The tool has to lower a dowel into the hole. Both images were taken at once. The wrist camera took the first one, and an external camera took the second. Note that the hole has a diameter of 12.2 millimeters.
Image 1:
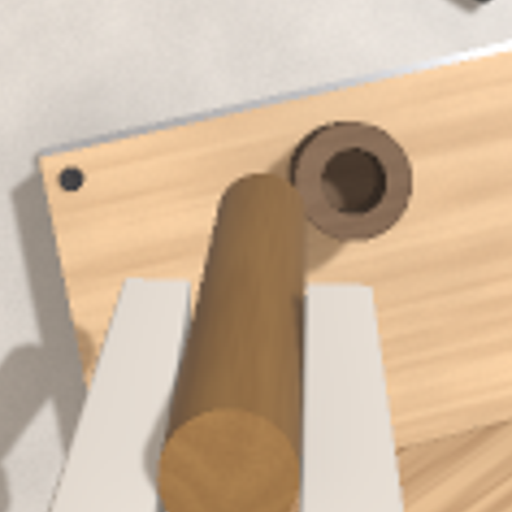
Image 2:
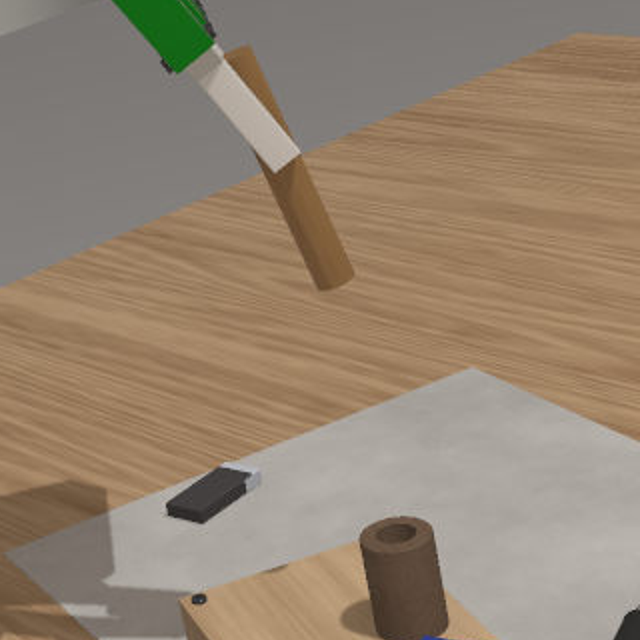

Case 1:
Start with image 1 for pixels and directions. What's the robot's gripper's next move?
Tilt the dowel's rear end 3° right and 13° up in the image, pivoting on its tip. Shift the dowel 19 mm right and 2 mm up in the image. Then push it straight in.
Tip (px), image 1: (261, 216)
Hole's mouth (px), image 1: (354, 181)
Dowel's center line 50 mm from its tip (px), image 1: (243, 362)
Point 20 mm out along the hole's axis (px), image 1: (363, 185)
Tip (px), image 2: (336, 281)
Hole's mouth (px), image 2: (395, 533)
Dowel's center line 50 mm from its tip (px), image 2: (266, 131)
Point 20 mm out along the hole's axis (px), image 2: (384, 473)
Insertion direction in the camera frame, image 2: [0.22, 0.93, 0.29]
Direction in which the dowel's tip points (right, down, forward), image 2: [0.44, 0.87, 0.21]
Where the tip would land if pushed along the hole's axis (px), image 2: (377, 507)
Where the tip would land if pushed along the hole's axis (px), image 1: (251, 191)
